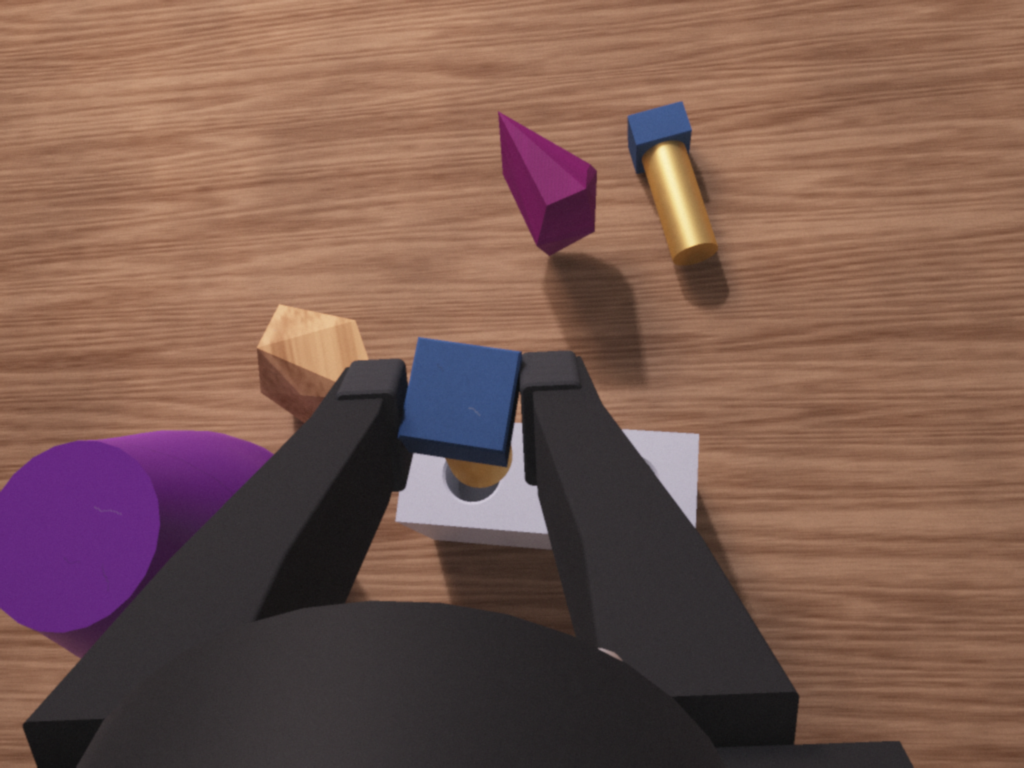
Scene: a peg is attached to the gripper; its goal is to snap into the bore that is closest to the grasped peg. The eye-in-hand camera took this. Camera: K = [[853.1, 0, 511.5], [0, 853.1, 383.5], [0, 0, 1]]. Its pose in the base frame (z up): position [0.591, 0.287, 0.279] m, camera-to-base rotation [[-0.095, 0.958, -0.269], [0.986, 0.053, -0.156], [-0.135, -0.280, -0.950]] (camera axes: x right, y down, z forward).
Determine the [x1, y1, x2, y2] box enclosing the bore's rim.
[444, 445, 500, 501]
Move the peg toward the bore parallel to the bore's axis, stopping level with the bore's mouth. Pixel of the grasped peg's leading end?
[500, 479]
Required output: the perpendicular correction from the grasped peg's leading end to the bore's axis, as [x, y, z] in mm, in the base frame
[-1.2, -8.1, 0.0]
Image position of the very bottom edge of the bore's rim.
[472, 501]
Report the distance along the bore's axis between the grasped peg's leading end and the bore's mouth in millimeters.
Unclear from nearly end-on: roughly 26 to 51 mm. A side view would help.
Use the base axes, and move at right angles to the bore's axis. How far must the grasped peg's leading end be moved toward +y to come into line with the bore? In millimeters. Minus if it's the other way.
-8
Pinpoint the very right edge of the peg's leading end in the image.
[512, 455]
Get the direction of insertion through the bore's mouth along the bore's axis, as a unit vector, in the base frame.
[0.00, 0.00, -1.00]
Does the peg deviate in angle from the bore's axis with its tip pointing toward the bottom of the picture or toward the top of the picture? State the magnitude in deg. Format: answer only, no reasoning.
Down, 0.5°
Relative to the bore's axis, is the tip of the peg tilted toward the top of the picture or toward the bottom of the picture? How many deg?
Down, 0.5°
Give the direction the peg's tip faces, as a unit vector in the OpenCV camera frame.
[0.03, 0.29, 0.96]
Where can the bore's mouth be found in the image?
[472, 473]
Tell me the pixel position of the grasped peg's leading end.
[480, 455]
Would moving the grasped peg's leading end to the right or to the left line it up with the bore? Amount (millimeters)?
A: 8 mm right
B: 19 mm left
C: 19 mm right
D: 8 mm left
D
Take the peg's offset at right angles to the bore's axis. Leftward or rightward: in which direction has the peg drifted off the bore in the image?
Rightward
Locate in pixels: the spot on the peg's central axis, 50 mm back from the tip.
[461, 398]
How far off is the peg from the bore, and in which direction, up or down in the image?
2 mm down
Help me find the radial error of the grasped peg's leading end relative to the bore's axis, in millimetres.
8 mm
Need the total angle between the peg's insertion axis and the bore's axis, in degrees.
5.9°
